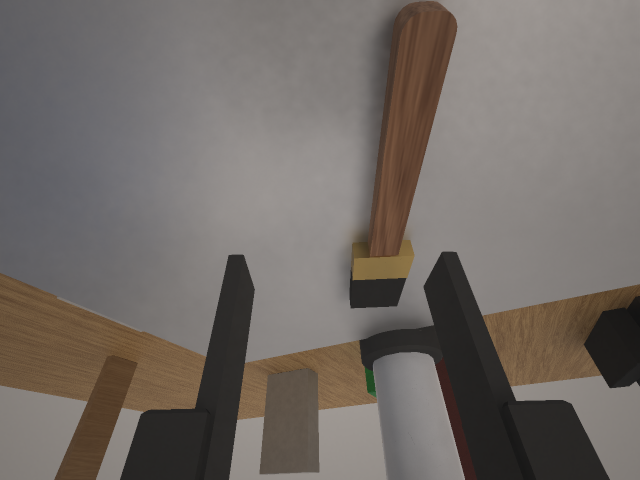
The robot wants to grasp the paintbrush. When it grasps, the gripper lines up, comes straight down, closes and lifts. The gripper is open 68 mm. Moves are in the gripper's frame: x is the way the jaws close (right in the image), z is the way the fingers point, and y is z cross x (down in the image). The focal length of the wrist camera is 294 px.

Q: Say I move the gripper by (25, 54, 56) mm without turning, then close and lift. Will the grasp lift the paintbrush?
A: Yes.
